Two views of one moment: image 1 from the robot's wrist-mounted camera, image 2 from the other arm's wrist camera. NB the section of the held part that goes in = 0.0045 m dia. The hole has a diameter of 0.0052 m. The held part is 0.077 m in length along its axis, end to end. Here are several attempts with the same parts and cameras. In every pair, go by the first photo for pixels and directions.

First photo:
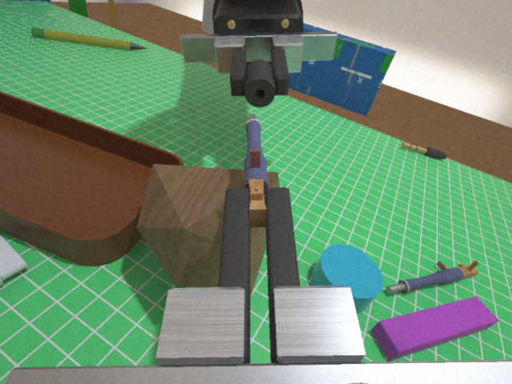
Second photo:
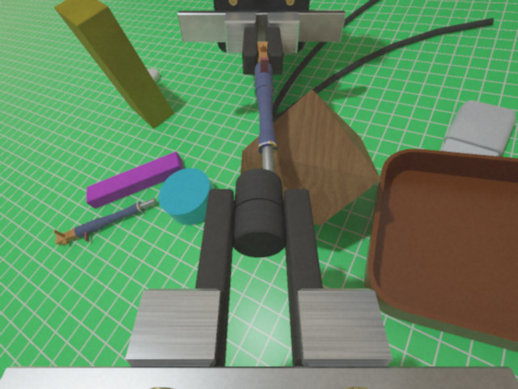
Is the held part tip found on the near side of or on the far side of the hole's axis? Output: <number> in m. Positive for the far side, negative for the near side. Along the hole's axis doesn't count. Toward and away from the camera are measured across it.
0.006

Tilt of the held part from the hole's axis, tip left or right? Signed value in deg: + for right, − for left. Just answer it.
-1

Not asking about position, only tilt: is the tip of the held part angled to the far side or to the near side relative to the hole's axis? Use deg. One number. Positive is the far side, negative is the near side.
11
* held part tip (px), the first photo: [252, 117]

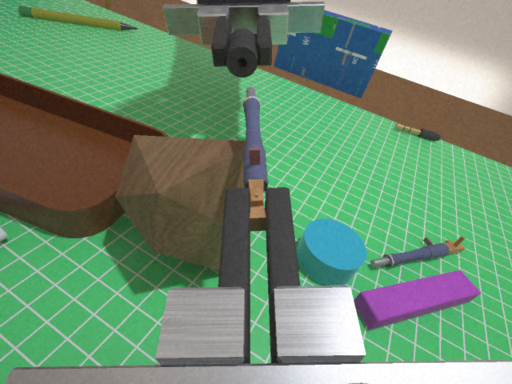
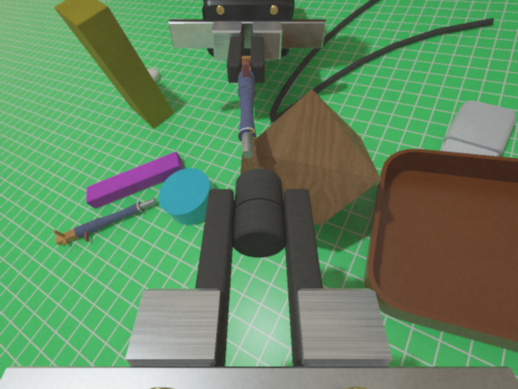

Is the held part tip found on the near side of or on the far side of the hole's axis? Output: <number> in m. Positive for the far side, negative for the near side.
0.004

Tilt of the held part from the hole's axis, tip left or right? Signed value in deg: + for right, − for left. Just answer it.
-2

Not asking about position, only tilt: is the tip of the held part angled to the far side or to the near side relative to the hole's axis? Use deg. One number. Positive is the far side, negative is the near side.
0
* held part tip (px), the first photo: [250, 90]

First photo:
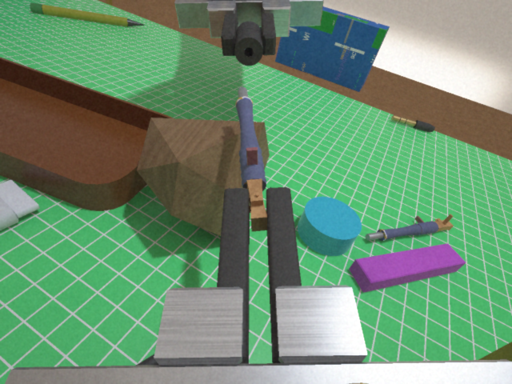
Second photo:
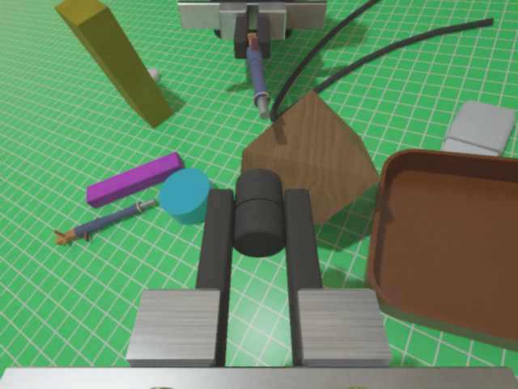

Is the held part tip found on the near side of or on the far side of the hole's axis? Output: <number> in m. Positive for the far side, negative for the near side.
0.000

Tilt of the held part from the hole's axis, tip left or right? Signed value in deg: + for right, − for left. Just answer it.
-5

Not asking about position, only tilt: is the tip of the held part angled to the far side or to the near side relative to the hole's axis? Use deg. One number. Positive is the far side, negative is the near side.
1
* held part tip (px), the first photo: [242, 91]
